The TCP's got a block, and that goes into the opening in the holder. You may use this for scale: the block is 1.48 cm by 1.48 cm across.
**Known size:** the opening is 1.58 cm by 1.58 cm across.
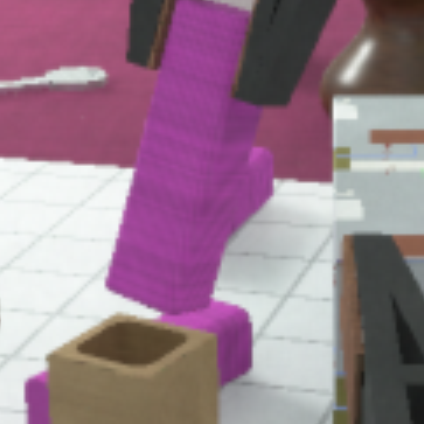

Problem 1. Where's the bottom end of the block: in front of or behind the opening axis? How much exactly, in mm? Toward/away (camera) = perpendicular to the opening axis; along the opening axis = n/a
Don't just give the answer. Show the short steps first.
Bottom at (156, 297), opening at (132, 343)
Gap along the axis ≈ 9.4 mm
Pushed straight in, it lands at (158, 348)
Its miss has a component of 6.7 px toward the viewer
Scale that way ≈ 2.37 px/mm
Offset = 6.7 / 2.37 = 2.8 mm
So: In front, 2.8 mm
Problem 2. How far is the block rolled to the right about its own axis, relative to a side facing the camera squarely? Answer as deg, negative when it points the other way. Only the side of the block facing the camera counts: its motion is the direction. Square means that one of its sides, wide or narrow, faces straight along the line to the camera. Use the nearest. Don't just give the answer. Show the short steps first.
Across its bottom, its midline runs from (121, 282) to (193, 312)
Square to the camera, that would run from (114, 286) to (199, 308)
So it's rolled about 29° to the left
So: -29
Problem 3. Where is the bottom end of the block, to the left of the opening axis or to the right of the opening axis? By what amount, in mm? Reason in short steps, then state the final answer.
Bottom at (156, 297), opening at (132, 343)
Gap along the axis ≈ 9.4 mm
Pushed straight in, it lands at (158, 348)
Its miss has a component of 26.1 px to the right
Scale that way ≈ 5.87 px/mm
Offset = 26.1 / 5.87 = 4.4 mm
So: Right, 4.4 mm
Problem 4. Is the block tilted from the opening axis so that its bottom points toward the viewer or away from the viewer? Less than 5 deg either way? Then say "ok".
Toward
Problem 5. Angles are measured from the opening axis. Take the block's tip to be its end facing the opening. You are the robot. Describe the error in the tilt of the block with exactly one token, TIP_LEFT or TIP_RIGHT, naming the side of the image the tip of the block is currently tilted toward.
TIP_LEFT
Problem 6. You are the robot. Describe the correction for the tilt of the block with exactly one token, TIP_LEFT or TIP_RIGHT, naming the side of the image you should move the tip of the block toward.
TIP_RIGHT
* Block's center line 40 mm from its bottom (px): (217, 68)
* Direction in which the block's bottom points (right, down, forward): [-0.26, 0.94, 0.20]
